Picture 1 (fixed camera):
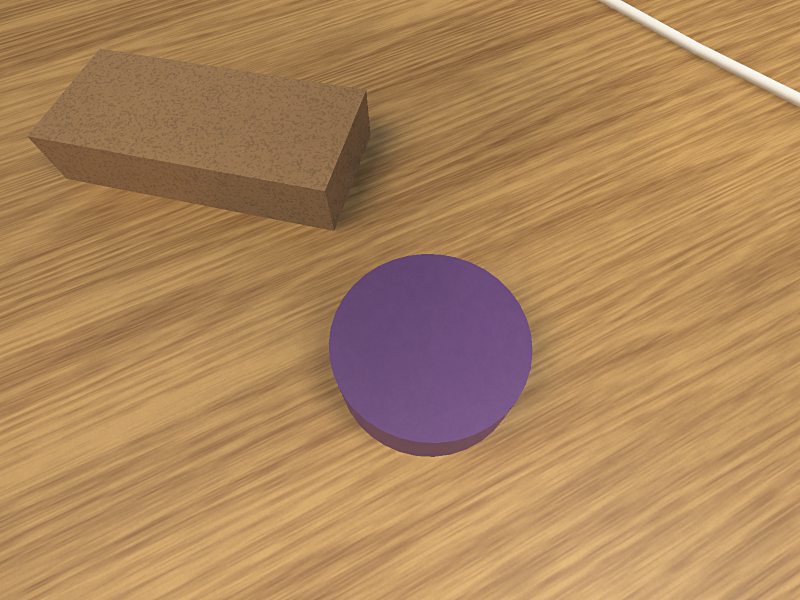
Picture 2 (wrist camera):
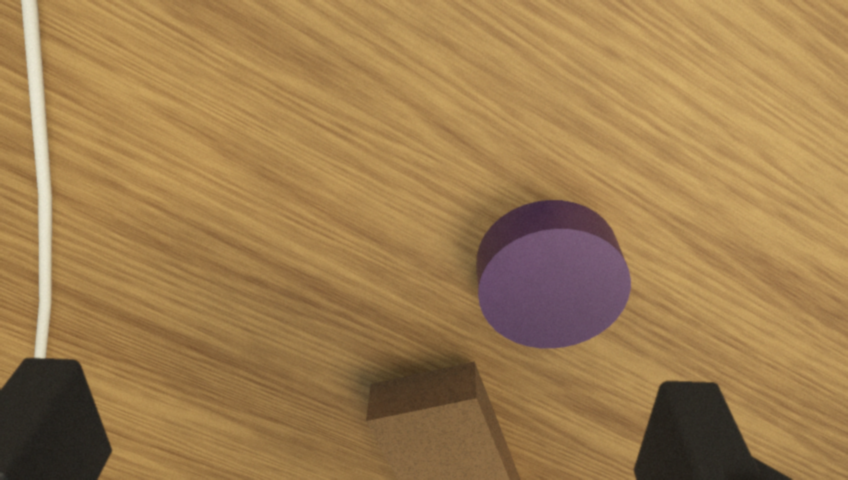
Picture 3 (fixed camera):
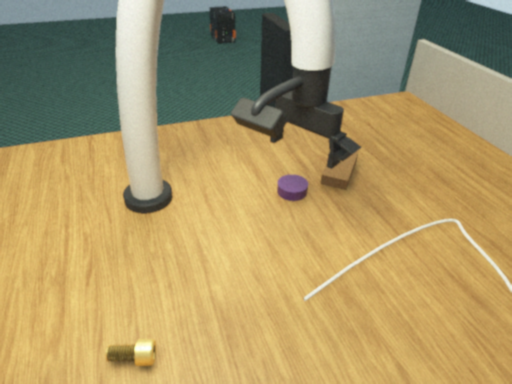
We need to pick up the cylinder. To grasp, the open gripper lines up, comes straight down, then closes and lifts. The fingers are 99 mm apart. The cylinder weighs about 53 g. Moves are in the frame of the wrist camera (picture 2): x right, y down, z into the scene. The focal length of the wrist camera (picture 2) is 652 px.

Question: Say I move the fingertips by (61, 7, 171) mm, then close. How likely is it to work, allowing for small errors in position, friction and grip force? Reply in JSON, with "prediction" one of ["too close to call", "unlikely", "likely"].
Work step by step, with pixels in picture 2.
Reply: Open fingertips: (427, 323) and (651, 331)
Their height above the table: 5 mm
Way in: clear.
The fingers overlap it by 17 mm from their tips.
They meet a corner or a slope.
That's too steep for friction to hold.
Answer: {"prediction": "unlikely"}

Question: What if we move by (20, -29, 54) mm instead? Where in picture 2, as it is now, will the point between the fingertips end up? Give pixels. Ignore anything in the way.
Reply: (462, 250)

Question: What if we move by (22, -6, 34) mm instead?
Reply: (474, 353)

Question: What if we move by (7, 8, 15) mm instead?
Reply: (410, 437)

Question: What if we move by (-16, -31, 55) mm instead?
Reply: (326, 243)

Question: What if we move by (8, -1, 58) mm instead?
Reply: (416, 354)

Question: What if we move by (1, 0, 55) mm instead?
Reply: (392, 361)
